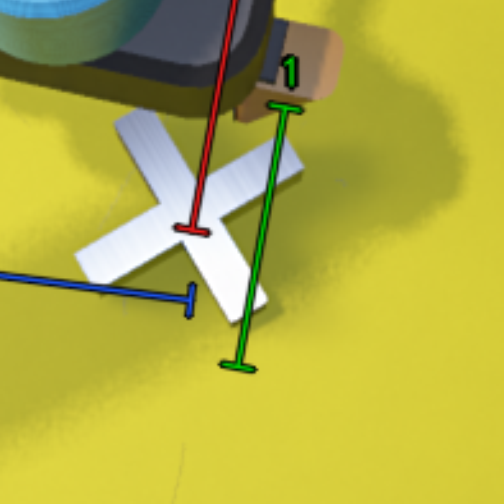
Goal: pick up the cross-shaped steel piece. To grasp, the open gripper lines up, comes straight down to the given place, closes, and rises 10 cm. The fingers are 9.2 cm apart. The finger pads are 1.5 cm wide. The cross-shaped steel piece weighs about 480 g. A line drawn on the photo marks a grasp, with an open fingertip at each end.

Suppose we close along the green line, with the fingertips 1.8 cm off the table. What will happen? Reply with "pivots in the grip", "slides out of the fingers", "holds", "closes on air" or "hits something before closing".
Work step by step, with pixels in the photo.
Open fingertips: (237, 366) and (285, 107)
Way in: clear.
The fingers overlap it by 1.2 cm from their tips.
Width at the pads: 6.6 cm
Once gripped, the pads press on it head-on.
Weight: about 480 g
Center of mass: (190, 216), 2.5 cm horizontally from the middle of where it's gripped
The pads can hold that.
Answer: holds
